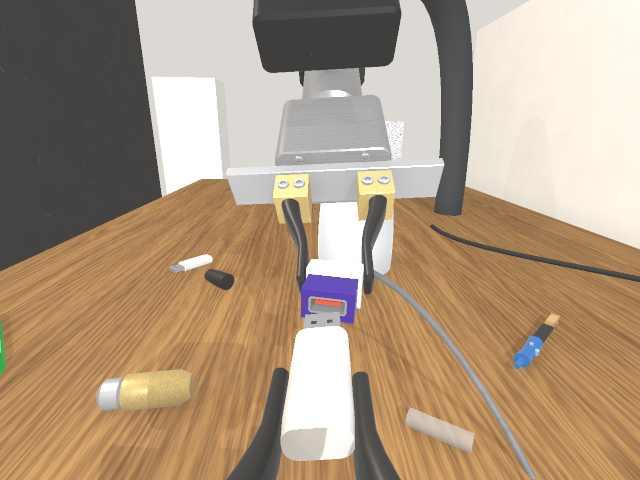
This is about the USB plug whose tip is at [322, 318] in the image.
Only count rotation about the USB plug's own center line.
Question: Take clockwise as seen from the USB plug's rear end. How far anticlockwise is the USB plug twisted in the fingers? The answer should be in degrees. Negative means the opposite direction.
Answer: 9

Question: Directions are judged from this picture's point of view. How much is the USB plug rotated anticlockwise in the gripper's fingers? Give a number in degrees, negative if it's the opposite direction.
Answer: 9

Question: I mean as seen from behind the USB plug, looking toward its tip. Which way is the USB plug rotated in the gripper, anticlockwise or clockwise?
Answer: anticlockwise

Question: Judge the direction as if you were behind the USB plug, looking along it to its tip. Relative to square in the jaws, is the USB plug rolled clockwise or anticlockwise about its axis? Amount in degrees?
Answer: 9 deg anticlockwise
